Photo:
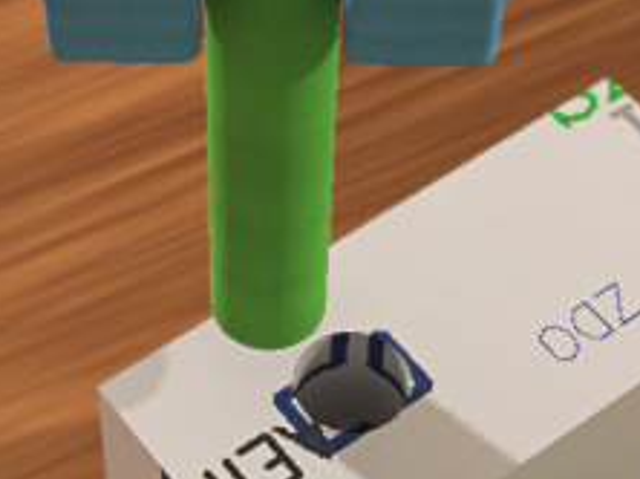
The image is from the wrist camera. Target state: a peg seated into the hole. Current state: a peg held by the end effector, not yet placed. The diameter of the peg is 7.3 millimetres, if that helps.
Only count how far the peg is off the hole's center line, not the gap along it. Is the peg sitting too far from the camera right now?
Yes

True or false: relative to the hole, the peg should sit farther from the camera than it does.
False

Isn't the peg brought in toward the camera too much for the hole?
No

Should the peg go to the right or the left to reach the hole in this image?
The right
